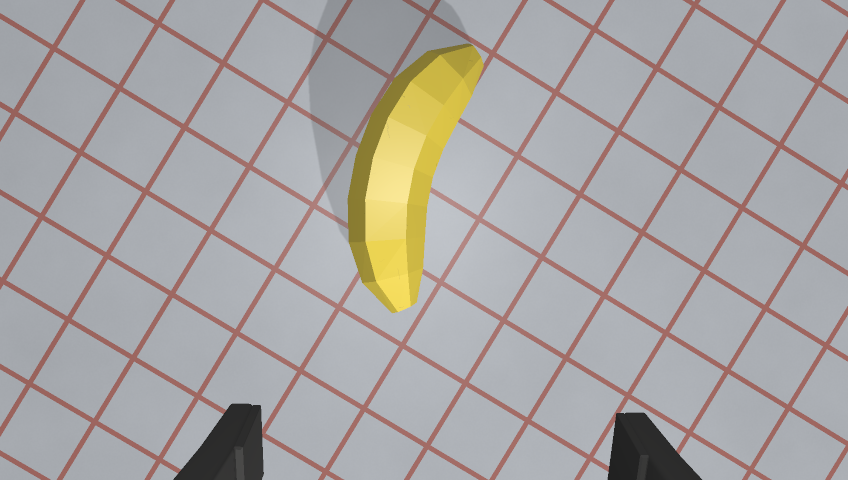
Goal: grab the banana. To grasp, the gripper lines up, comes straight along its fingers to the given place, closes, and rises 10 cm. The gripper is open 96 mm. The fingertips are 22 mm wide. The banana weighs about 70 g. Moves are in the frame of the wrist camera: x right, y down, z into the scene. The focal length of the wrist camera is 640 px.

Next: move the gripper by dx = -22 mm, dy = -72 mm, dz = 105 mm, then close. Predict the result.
It's held firmly, and lifts cleanly.

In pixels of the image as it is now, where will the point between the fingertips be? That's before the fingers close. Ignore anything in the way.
(382, 204)

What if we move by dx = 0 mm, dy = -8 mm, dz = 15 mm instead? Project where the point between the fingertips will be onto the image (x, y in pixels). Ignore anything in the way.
(437, 399)

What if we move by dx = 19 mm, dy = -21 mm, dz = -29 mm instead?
(522, 391)

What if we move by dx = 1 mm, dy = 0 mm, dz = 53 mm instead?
(437, 396)

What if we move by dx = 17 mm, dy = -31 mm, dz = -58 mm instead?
(537, 375)
